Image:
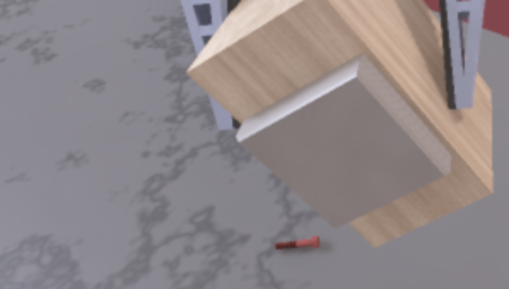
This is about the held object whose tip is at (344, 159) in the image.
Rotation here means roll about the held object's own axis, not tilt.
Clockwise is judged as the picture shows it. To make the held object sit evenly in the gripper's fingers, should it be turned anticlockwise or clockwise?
Clockwise
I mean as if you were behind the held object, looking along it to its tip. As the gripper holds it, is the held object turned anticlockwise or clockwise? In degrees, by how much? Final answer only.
Clockwise, 26°
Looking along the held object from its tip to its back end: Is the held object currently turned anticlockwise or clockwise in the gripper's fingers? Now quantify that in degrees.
Anticlockwise, 26°
